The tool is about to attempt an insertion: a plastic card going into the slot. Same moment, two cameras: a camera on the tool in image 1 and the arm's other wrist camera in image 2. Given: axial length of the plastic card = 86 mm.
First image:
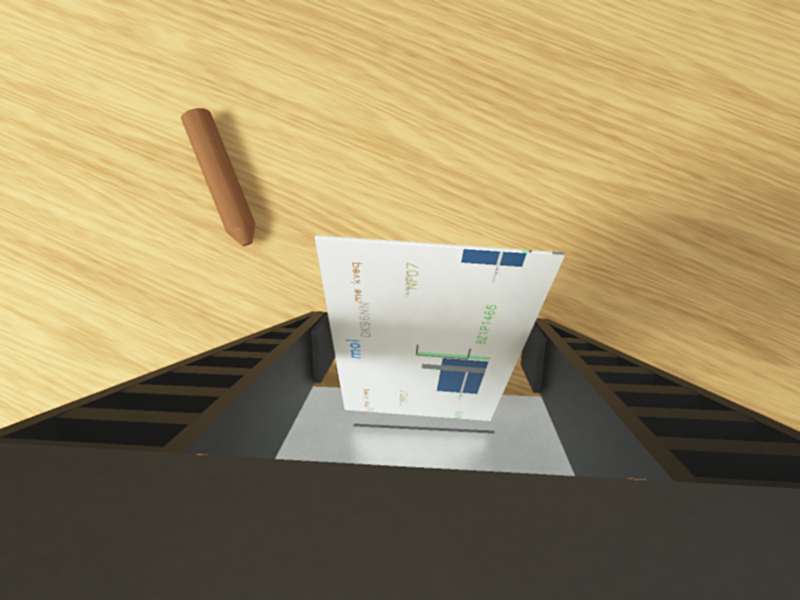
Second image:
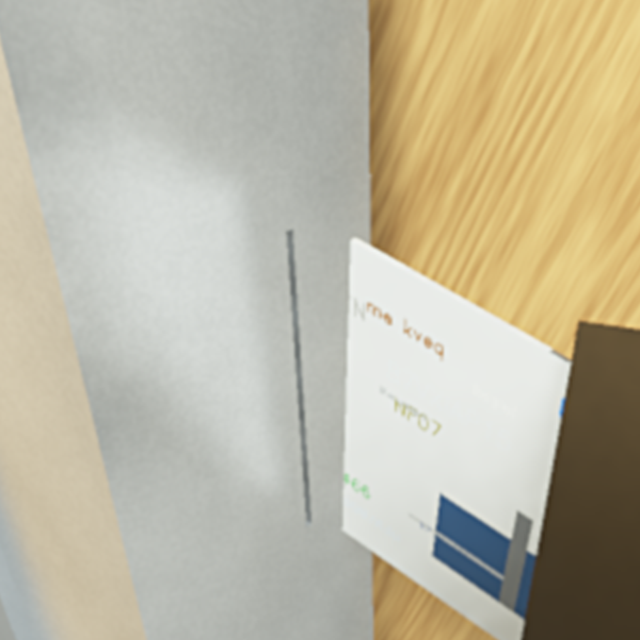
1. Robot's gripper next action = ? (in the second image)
Swing the plastic card's back end 4° up in the image, pivoting on its tip. Move the plastic card 3 mm down in the image and 1 mm farther from the camera. Then push it straight in.
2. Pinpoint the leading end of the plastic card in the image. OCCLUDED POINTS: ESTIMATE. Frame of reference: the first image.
(417, 414)
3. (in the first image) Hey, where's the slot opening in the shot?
(423, 428)
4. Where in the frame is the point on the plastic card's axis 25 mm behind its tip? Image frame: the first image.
(421, 381)
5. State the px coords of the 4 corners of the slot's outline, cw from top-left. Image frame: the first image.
(356, 423), (492, 430), (492, 433), (356, 426)
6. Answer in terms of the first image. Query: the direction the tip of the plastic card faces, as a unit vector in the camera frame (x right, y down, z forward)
[-0.03, 0.64, 0.77]
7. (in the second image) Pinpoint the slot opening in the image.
(300, 395)
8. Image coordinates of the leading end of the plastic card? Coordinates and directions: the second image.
(347, 401)
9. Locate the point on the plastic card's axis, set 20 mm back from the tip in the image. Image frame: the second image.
(444, 464)
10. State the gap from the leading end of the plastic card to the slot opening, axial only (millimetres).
9
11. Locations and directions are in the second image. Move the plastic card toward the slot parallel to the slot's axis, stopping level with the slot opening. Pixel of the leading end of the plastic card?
(306, 379)
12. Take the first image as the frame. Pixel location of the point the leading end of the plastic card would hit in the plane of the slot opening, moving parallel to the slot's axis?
(417, 424)
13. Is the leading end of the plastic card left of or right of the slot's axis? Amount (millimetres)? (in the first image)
2 mm left
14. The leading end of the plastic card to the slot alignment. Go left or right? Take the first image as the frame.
Right
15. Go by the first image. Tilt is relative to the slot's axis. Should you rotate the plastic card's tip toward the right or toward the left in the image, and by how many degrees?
Toward the right, 4°
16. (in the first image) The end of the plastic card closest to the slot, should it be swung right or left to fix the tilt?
It should be swung right.
